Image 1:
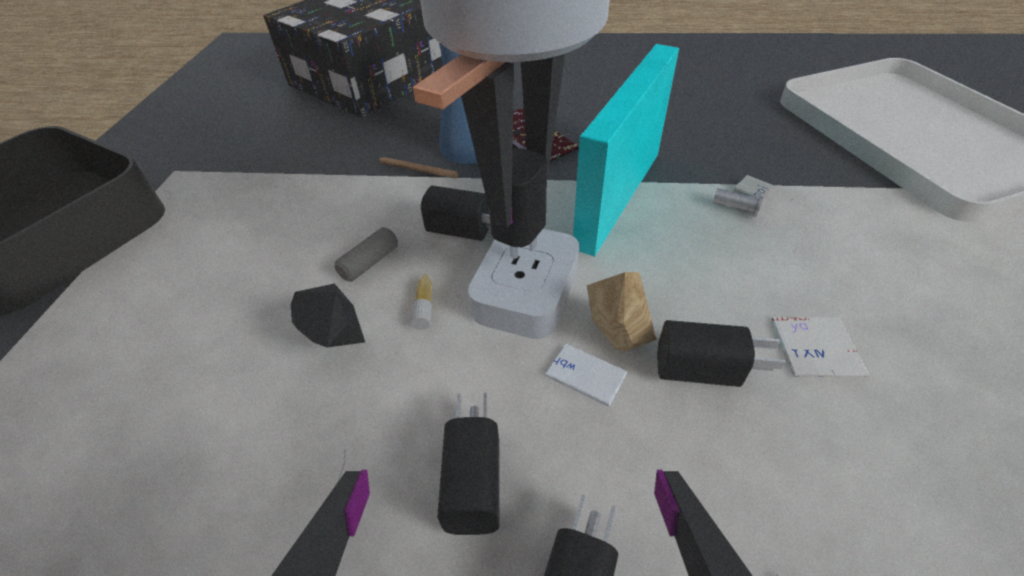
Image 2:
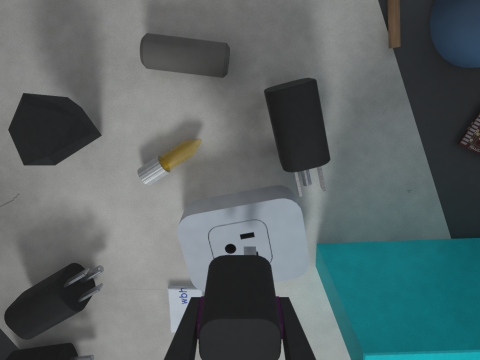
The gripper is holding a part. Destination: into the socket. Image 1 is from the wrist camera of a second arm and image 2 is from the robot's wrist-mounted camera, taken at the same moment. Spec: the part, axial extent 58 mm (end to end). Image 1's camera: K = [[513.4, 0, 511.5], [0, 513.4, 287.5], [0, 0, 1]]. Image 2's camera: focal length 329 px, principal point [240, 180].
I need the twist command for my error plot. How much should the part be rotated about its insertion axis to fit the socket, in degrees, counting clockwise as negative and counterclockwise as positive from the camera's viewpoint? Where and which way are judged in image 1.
11°
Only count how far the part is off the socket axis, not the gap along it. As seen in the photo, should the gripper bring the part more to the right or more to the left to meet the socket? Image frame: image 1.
It should bring it more to the right.
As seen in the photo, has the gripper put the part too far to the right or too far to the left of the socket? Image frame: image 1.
It has put it too far to the left.
